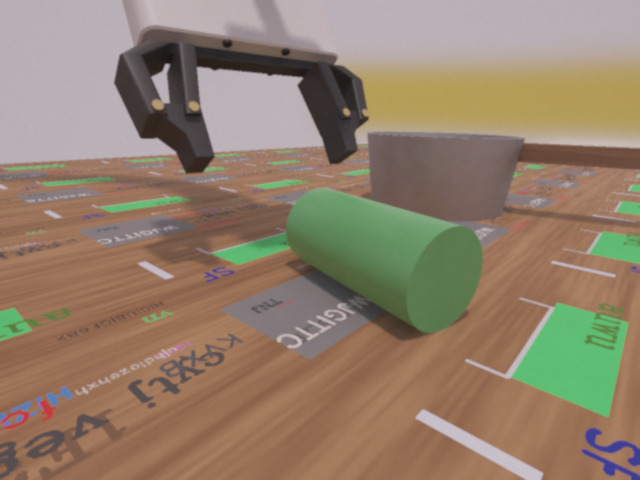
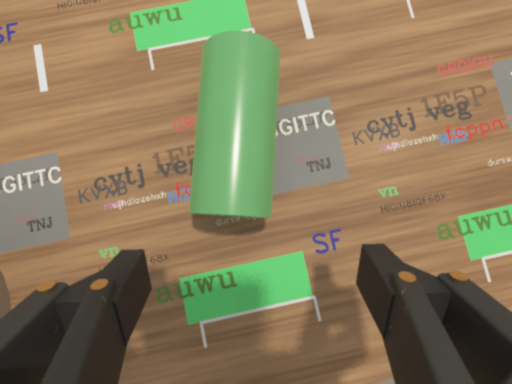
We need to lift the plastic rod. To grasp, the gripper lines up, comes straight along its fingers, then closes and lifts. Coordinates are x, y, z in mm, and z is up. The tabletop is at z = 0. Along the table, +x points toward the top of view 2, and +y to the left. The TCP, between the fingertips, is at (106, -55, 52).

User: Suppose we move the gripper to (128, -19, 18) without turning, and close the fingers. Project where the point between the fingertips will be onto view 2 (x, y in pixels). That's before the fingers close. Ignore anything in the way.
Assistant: (180, 212)

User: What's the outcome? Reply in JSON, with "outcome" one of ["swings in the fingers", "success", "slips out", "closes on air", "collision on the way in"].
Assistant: {"outcome": "collision on the way in"}

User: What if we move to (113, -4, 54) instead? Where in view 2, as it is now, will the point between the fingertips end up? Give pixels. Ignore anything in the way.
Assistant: (112, 248)

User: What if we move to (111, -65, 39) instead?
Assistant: (278, 251)

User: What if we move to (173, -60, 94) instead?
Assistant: (272, 20)

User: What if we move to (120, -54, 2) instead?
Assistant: (250, 228)

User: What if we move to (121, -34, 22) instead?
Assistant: (208, 227)

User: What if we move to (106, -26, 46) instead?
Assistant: (178, 265)
